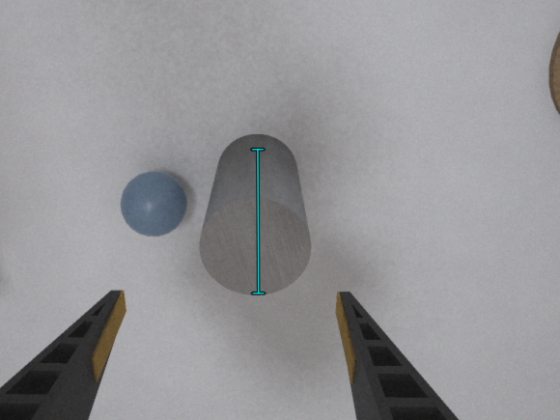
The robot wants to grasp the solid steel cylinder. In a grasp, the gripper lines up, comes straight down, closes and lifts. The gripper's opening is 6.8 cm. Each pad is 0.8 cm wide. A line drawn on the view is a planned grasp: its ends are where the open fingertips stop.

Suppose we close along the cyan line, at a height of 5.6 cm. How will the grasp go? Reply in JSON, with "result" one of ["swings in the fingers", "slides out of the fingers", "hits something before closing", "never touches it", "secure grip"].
{"result": "secure grip"}
